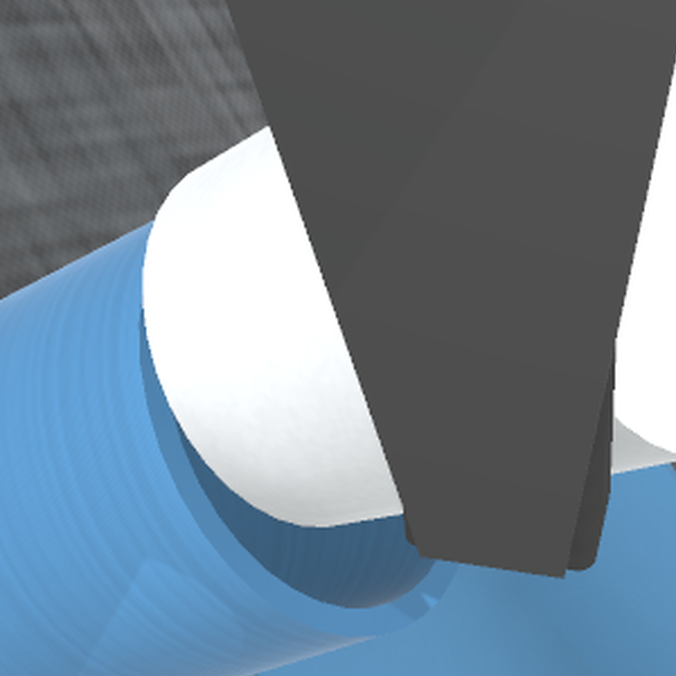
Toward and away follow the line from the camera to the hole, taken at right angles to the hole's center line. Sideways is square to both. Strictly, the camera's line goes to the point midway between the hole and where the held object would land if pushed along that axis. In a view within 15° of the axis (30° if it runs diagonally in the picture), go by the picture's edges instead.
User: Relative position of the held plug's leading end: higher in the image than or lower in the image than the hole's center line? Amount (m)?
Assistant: higher, 0.005 m
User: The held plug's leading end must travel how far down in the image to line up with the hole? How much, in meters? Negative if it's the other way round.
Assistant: +0.005
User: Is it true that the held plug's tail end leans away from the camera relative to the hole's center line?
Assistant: no
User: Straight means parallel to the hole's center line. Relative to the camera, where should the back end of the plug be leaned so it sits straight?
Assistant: Away from the camera
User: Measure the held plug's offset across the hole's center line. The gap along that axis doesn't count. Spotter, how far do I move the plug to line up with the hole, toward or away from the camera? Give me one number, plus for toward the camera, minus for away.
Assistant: -2 mm
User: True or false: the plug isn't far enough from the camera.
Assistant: True
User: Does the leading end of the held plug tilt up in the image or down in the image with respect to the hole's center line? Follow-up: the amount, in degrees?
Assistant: up, 3°
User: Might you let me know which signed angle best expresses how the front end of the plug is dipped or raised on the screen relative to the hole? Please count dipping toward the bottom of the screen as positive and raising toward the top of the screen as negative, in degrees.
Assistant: -3°
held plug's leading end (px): (289, 341)
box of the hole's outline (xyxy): [163, 211, 456, 607]
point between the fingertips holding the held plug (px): (565, 297)
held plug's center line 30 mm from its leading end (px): (628, 216)
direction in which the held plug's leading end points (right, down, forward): [-0.79, 0.19, 0.58]
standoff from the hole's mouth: 0.001 m
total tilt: 3°
